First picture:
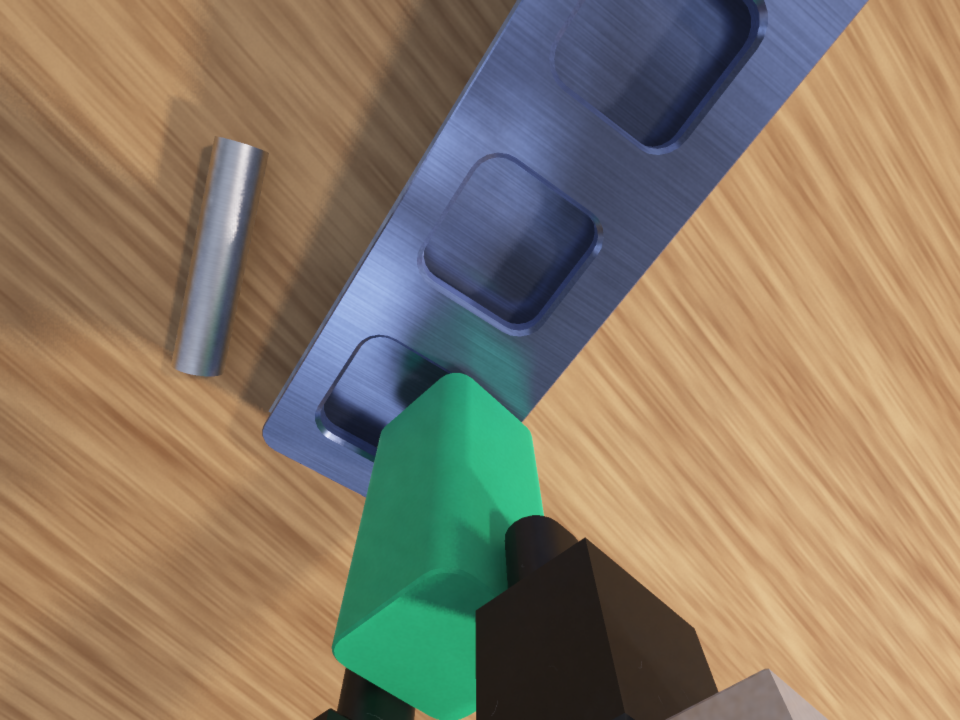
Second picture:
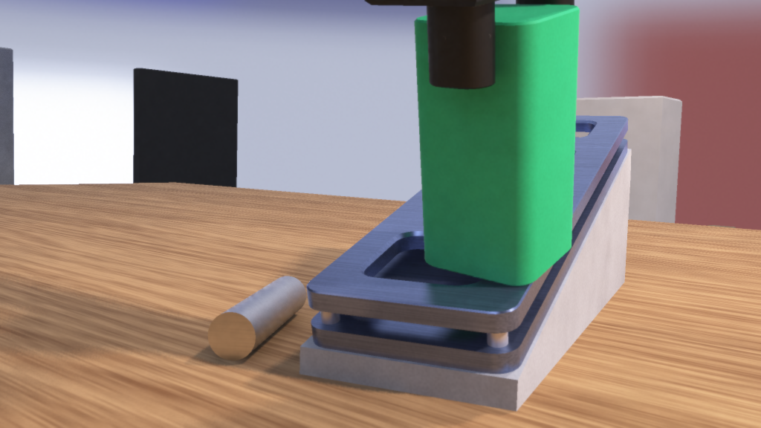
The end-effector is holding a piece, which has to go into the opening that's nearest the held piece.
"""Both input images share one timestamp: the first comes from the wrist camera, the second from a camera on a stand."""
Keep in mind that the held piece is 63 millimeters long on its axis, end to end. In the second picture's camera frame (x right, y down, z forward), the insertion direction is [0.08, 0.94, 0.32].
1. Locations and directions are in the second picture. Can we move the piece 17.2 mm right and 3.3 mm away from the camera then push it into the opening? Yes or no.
No. That move goes the wrong way. Swing the piece's tail end 3° away from the camera, pivoting on its tip. Turn it 12° counterclockwise, as seen from its tail end. Shift the piece 17.2 mm left and 3.3 mm away from the camera. Then guide it straight in.
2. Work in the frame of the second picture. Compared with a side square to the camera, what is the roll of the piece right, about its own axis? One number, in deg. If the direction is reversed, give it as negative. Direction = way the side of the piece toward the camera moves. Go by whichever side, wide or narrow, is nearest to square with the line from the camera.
-28
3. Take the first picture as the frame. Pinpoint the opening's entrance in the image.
(395, 410)
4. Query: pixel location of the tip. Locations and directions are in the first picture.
(456, 437)
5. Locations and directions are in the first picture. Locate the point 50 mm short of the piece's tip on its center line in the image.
(450, 590)
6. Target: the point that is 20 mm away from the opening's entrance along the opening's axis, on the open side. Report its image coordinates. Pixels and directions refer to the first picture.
(384, 454)
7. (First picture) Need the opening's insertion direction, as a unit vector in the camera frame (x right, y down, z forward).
[0.00, -0.43, 0.90]
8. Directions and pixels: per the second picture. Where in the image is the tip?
(498, 253)
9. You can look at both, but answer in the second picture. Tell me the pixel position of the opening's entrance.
(435, 255)
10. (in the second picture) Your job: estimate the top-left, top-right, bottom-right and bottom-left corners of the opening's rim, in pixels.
(355, 273), (403, 231), (509, 239), (474, 285)
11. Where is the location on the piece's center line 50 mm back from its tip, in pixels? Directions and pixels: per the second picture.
(497, 67)
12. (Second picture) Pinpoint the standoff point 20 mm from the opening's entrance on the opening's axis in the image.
(430, 186)
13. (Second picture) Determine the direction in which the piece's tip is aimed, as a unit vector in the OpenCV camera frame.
[0.06, 0.93, 0.37]
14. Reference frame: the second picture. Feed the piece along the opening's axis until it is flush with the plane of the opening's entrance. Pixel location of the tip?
(498, 257)
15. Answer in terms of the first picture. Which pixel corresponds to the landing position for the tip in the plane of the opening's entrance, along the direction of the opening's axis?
(456, 435)
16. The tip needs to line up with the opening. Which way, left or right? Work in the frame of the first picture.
left
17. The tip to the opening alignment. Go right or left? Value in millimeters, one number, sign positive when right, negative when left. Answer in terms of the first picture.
-16.8
